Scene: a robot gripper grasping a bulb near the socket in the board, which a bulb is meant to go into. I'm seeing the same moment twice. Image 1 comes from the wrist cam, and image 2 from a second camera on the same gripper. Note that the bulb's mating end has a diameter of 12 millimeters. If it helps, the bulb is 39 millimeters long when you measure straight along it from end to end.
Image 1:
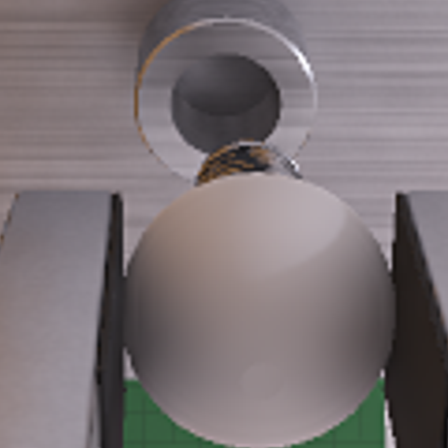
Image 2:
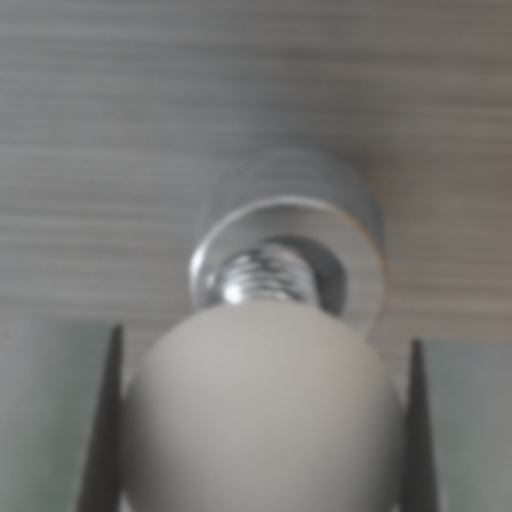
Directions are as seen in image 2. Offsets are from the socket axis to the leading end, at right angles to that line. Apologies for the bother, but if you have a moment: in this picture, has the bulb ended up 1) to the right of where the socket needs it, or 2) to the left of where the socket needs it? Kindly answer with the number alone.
2

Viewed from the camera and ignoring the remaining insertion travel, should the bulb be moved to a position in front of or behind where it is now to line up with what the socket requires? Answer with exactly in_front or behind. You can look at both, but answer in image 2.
behind

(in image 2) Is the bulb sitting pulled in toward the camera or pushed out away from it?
Pulled in toward the camera, 5.1 mm.

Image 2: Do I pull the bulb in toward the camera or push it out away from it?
Push it out away from the camera, 5.1 mm.
